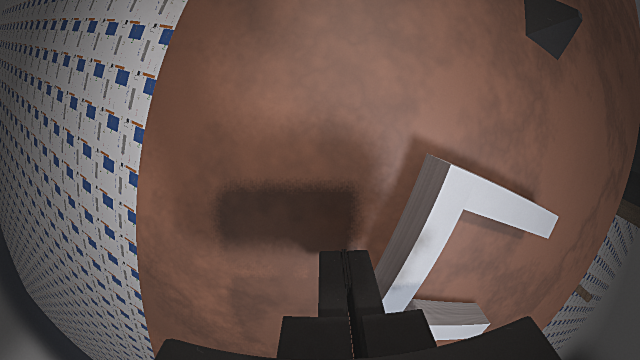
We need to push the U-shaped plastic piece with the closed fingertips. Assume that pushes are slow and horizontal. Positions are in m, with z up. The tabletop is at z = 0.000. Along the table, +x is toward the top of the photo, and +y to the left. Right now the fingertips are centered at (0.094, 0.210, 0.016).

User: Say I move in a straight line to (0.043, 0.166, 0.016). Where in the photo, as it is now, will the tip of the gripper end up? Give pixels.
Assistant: (405, 320)

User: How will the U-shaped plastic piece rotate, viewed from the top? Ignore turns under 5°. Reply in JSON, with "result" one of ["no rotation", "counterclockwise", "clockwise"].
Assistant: {"result": "counterclockwise"}
